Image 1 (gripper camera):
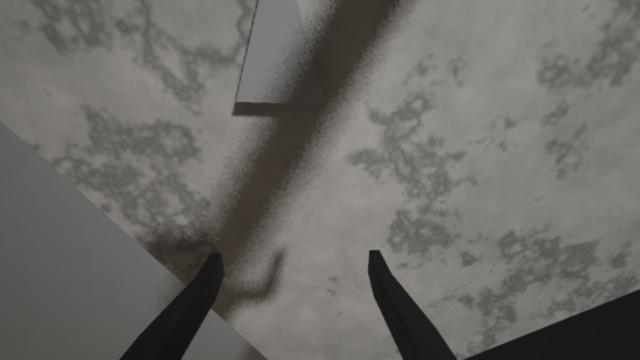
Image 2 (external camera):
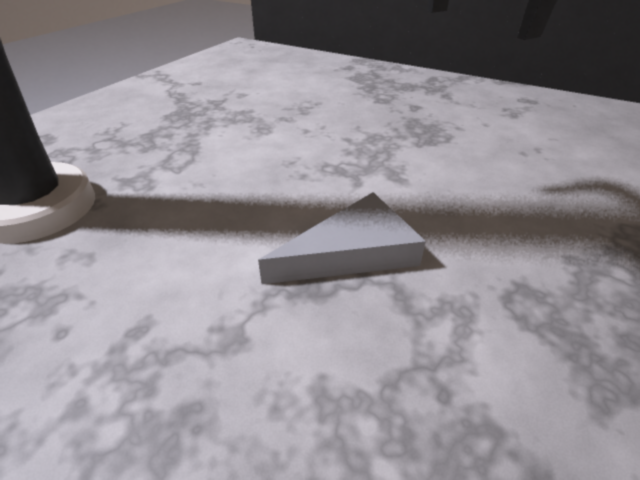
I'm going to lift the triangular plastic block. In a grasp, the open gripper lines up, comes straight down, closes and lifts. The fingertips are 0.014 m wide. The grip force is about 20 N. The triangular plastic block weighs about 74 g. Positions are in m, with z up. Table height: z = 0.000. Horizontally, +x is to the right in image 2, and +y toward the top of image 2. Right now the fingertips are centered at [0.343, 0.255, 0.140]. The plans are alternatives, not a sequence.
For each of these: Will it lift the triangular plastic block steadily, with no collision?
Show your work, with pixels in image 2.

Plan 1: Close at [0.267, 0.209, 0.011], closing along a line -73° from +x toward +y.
Open fingertips: [332, 205] and [364, 264]
Their height above the table: 0.011 m
Way in: clear.
The fingers overlap it by 0.012 m from their tips.
Width at the pads: 0.048 m
Once gripped, the pads press on it about 15° from head-on.
Weight: about 74 g
Center of mass: [354, 240], 0.002 m horizontally from the middle of where it's gripped
The pads can hold that.
Answer: Yes

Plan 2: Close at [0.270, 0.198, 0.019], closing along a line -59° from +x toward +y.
Open fingertips: [326, 209] and [384, 264]
Their height above the table: 0.019 m
Way in: clear.
The fingers overlap it by 0.005 m from their tips.
Width at the pads: 0.046 m
Once gripped, the pads press on it about 15° from head-on.
Weight: about 74 g
Center of mass: [354, 240], 0.001 m horizontally from the middle of where it's gripped
The pads can hold that.
Answer: Yes

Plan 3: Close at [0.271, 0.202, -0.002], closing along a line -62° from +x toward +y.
Open fingertips: [329, 226] and [379, 282]
Their height above the table: -0.002 m
Way in: a finger hits the table at [336, 221].
Answer: No

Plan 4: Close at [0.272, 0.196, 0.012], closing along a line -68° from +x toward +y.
Open fingertips: [335, 215] and [378, 276]
Their height above the table: 0.012 m
Way in: clear.
The fingers overlap it by 0.011 m from their tips.
Width at the pads: 0.047 m
Once gripped, the pads press on it about 15° from head-on.
Weight: about 74 g
Center of mass: [354, 240], 0.001 m horizontally from the middle of where it's gripped
The pads can hold that.
Answer: Yes

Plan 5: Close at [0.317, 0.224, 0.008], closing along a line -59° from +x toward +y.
Open fingertips: [382, 200] and [443, 248]
Their height above the table: 0.008 m
Way in: clear.
Between the pads: nothing. They close 0.007 m to the side of it.
Answer: No
